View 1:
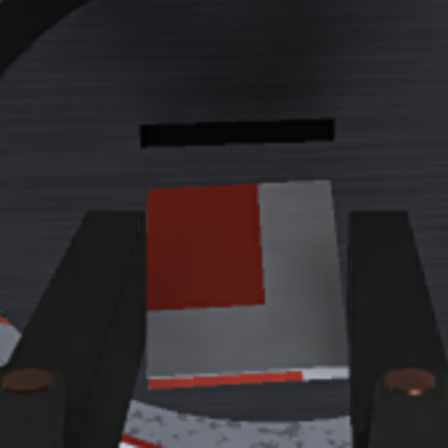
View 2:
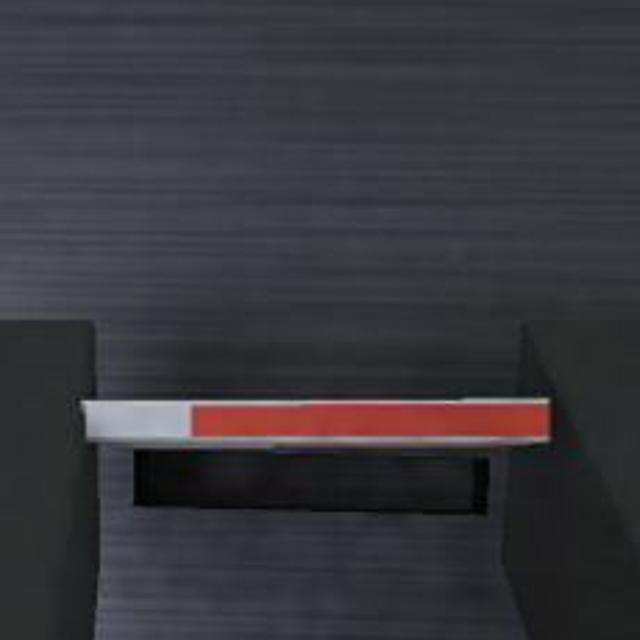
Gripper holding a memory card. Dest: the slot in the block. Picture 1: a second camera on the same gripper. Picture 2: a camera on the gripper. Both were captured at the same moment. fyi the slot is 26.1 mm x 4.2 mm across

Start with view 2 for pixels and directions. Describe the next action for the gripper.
Move the memory card 3 mm toward the bottom of the picture. Then guide it straight in.
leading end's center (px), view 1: (239, 189)
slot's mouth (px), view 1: (237, 133)
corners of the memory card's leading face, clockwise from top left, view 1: (147, 188), (330, 179), (330, 190), (149, 199)
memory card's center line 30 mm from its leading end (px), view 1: (248, 365)
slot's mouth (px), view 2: (309, 482)
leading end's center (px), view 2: (312, 433)
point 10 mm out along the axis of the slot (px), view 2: (310, 483)
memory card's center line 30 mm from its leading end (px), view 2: (313, 421)
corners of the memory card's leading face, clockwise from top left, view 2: (140, 418), (486, 417), (486, 448), (140, 448)
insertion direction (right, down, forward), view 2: [0.07, -0.03, 1.00]
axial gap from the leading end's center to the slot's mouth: 7 mm
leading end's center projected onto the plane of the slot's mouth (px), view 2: (311, 435)
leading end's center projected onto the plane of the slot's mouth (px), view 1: (237, 152)
